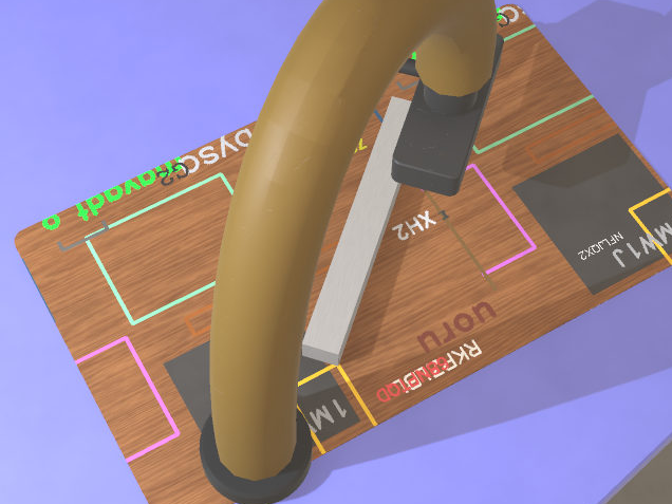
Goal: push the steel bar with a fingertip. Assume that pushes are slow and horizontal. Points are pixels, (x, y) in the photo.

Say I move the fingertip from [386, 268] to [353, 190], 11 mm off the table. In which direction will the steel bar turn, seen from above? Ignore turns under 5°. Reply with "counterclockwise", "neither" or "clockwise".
neither

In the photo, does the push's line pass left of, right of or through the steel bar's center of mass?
Through it

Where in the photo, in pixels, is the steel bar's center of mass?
[366, 224]
